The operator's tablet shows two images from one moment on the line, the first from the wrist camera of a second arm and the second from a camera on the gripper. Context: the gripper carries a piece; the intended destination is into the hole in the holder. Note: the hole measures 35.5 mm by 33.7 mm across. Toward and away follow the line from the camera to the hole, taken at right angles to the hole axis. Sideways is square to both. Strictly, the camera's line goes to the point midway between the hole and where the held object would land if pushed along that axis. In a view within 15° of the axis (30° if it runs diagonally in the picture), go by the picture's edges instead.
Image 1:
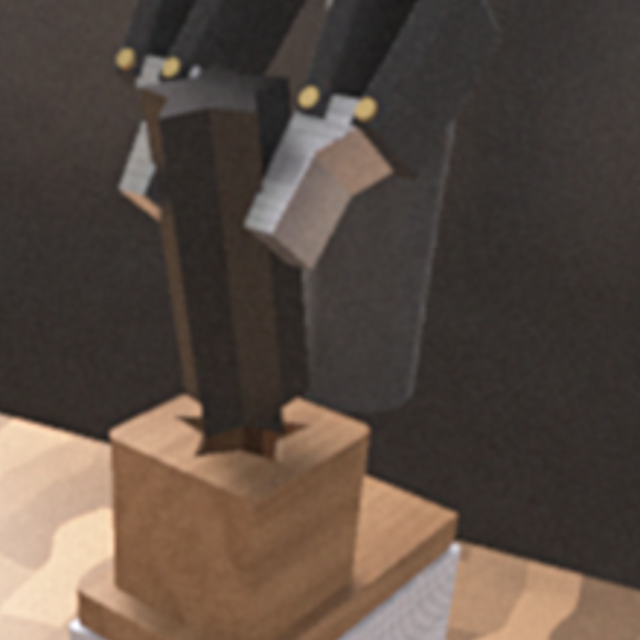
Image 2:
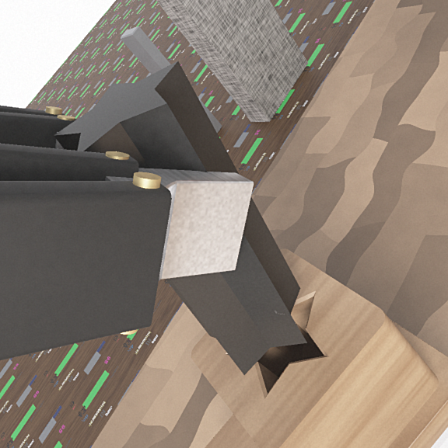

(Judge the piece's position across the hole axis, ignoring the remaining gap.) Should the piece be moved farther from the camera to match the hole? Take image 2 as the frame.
No
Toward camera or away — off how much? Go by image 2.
1.2 mm away from the camera.
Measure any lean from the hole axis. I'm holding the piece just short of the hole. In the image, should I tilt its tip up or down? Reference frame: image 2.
Up
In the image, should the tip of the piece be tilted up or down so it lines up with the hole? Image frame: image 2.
up
